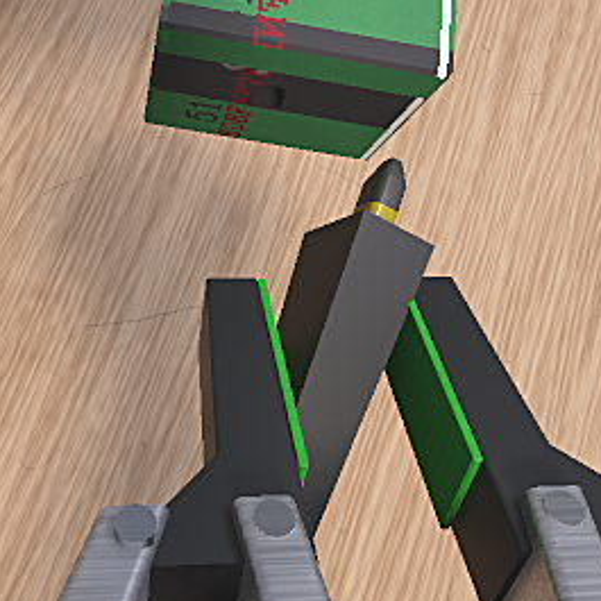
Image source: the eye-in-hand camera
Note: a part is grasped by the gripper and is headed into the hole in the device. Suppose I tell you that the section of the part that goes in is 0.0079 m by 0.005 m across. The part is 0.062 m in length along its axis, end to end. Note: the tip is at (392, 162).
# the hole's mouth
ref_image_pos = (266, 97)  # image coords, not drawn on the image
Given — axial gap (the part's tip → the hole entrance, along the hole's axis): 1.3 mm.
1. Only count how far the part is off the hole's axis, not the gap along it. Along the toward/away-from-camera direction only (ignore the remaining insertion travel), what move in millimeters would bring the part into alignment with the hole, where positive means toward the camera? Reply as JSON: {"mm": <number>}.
{"mm": 18.9}
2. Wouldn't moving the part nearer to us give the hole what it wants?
Yes
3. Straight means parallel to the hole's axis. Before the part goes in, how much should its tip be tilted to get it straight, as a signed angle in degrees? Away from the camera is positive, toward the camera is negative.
-4°
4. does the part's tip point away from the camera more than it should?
yes
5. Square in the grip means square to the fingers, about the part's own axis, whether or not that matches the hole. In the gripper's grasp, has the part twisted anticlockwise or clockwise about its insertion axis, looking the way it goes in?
Clockwise
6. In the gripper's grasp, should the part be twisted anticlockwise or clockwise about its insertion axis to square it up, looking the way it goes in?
Anticlockwise
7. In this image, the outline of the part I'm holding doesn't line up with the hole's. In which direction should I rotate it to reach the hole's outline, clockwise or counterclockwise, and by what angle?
Counterclockwise, 11°.
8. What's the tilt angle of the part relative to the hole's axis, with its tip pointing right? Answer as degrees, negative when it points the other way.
14
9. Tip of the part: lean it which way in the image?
Left
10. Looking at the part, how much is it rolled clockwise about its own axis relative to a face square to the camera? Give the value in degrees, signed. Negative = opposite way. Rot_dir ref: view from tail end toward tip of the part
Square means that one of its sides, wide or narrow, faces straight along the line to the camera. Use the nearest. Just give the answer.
24
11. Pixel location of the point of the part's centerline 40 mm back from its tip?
(312, 388)
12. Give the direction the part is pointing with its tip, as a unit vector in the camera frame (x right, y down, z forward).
[0.38, -0.88, 0.29]
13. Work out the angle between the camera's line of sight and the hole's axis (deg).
65°
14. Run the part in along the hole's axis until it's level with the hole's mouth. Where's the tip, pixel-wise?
(393, 155)
